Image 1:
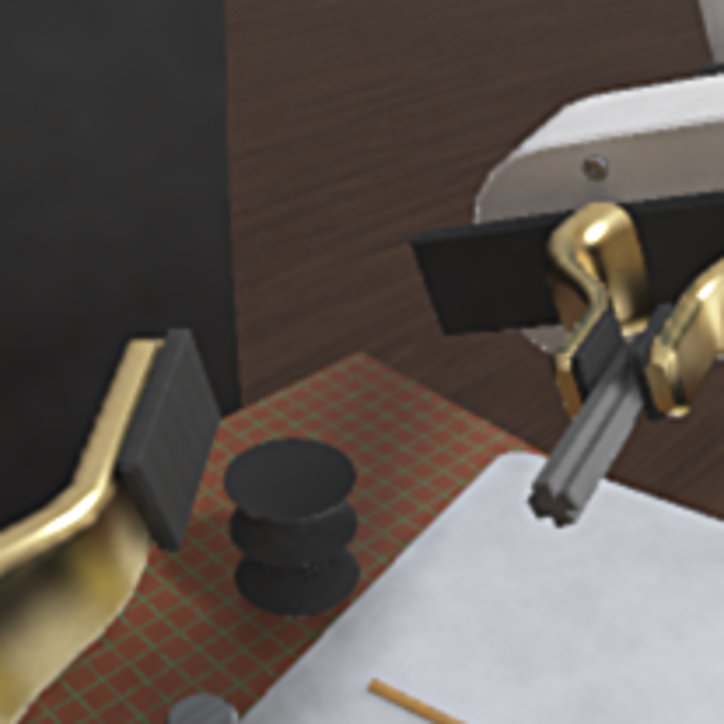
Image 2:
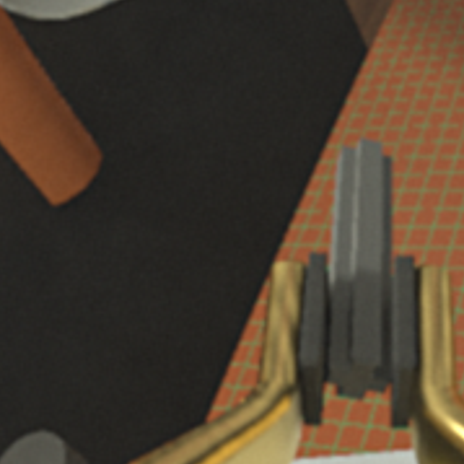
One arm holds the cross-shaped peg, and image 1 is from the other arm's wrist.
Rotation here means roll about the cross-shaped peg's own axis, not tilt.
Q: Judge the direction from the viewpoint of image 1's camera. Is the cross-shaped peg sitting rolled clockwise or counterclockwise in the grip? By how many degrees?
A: counterclockwise, 14°

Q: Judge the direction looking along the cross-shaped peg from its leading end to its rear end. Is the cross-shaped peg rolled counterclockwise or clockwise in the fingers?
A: counterclockwise
